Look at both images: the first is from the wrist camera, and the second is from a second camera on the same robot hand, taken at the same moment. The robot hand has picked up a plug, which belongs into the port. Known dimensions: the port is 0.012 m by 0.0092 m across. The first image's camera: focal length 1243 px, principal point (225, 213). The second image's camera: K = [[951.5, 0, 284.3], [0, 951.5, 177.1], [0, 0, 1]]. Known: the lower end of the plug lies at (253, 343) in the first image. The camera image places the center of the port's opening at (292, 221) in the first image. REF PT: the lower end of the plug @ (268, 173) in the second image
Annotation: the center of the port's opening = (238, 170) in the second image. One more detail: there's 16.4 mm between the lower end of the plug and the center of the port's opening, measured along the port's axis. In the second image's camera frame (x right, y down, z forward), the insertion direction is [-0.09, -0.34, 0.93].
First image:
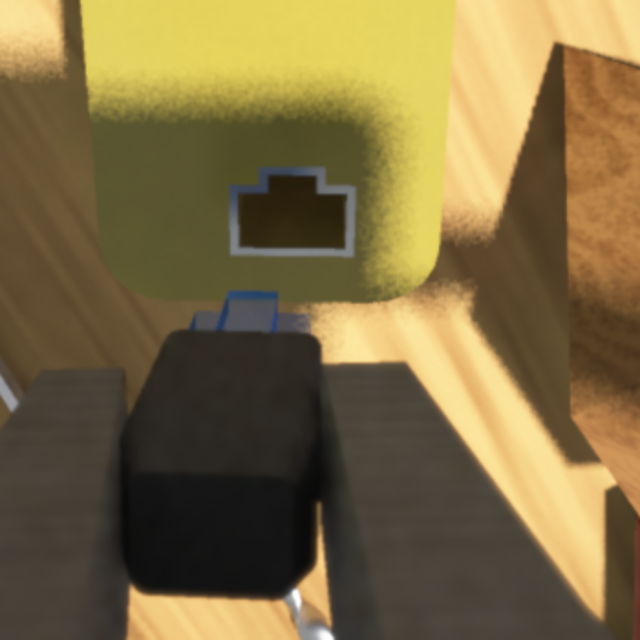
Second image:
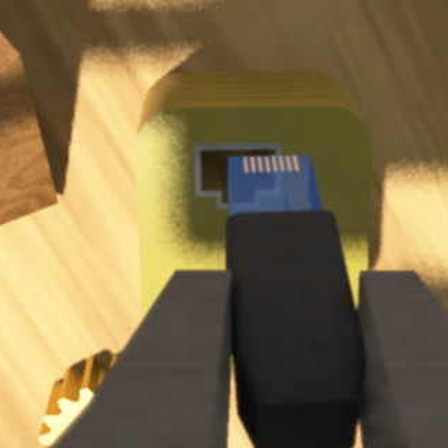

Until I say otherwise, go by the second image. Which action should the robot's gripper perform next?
Tilt the plug's tail end 17° closer to the camera, pivoting on its tip. Shift the plug 4.5 mm left and 4.7 mm farther from the camera. Then push it straight in.
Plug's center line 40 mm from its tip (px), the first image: (217, 506)
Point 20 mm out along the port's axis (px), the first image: (289, 318)
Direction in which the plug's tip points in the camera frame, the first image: [0.08, -0.18, 0.98]
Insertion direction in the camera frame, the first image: [0.06, -0.47, 0.88]
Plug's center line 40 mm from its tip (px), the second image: (301, 393)
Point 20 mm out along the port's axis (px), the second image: (244, 218)
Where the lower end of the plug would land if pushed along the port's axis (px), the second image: (261, 138)
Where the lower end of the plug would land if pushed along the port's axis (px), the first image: (258, 262)
